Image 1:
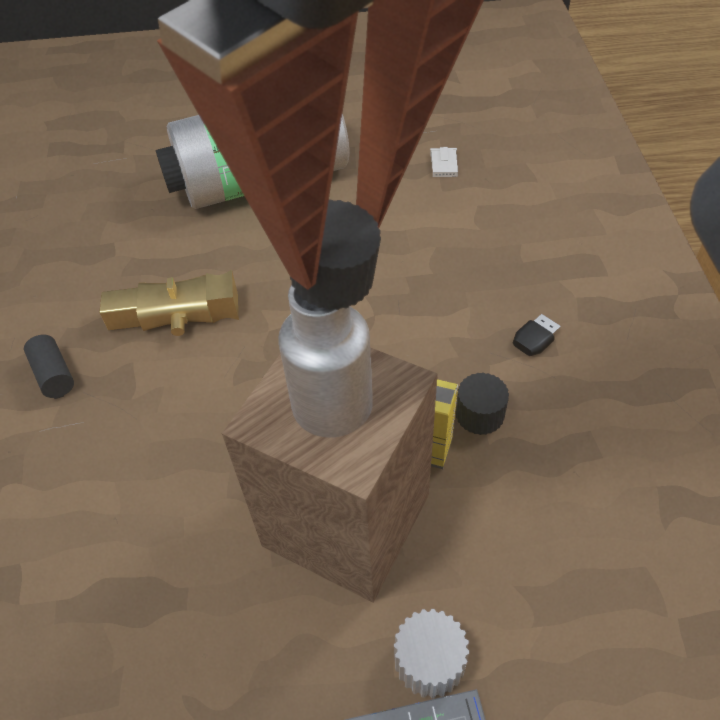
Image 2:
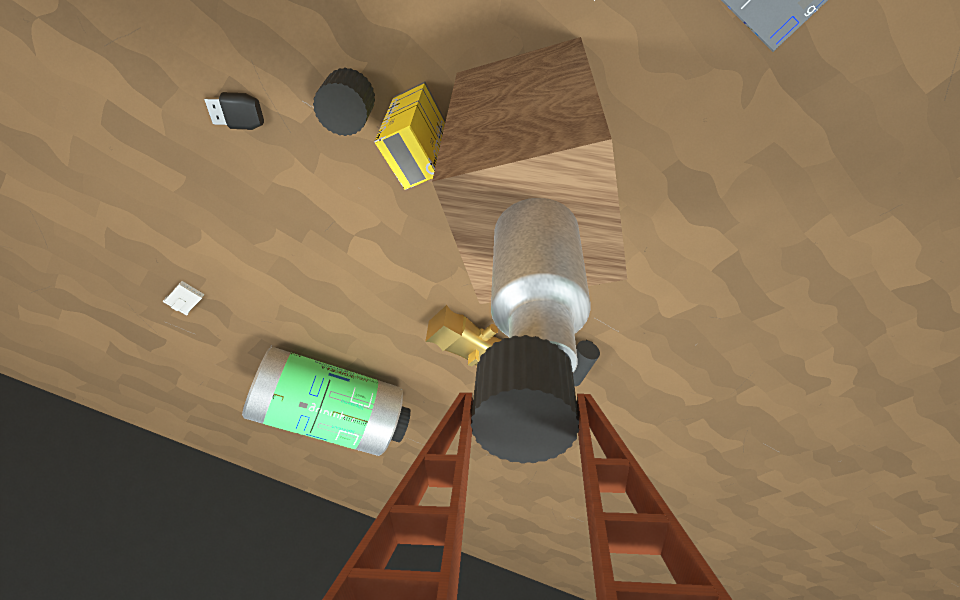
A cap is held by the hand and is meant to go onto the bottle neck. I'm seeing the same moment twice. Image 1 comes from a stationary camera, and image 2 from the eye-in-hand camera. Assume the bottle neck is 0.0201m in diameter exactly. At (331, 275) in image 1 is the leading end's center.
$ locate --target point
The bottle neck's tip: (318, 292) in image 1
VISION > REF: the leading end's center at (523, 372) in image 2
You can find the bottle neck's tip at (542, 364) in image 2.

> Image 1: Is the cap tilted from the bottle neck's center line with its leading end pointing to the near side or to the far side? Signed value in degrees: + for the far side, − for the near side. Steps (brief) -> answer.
If it were straight, the cap would be seen about 44° from end-on
It's seen about 38° from end-on
Its back end leans 44 - 38 = 6° to the near side, so its leading end points to the far side
Answer: 6

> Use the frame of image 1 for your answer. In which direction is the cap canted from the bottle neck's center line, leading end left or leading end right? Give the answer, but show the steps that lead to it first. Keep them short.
Leading end at (331, 275)
20 mm back along its center line: (335, 235)
If it were straight, that would be at (327, 229)
The difference has a component of 8.1 px right
At about 3.28 px/mm, that's 8.1 / 3.28 = 2.5 mm
Its back end leans asin(2.5 / 20) = 7° that way, so its leading end points left
Answer: left

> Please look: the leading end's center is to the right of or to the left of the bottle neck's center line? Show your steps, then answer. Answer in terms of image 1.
Leading end at (331, 275), bottle neck at (318, 292)
Gap along the axis ≈ 4.2 mm
Pushed straight on, it lands at (332, 284)
Its miss has a component of 14.9 px right
Scale that way ≈ 3.03 px/mm
Offset = 14.9 / 3.03 = 4.9 mm
Answer: right

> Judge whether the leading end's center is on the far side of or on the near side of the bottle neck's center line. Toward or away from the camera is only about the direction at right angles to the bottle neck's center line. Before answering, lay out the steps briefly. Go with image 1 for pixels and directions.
Image 1: leading end at (331, 275), bottle neck at (318, 292)
Image 2: leading end at (523, 372), bottle neck at (542, 364)
Let g be the gap along the axis, d the offset away from image 1's camera, and s the offset to the right in image 1
s ≈ 4.9 mm
In image 1 it looks 4.9 mm out along the axis: 0.68 g + 0.73 d - 0.01 s = 4.9
In image 2 it looks -5.5 mm across the axis (right is positive): -0.73 d - 0.68 s = -5.5
Solving: g = 4.1 mm, d = 3.0 mm
Answer: far side
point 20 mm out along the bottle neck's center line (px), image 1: (313, 248)
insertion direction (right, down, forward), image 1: [0.04, 0.61, 0.79]
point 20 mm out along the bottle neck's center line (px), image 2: (545, 423)
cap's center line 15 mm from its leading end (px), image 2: (524, 411)
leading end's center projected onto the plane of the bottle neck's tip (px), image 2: (523, 361)

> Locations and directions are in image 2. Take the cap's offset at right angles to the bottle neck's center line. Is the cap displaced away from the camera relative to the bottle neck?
No

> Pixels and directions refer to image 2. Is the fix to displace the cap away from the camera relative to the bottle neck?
Yes
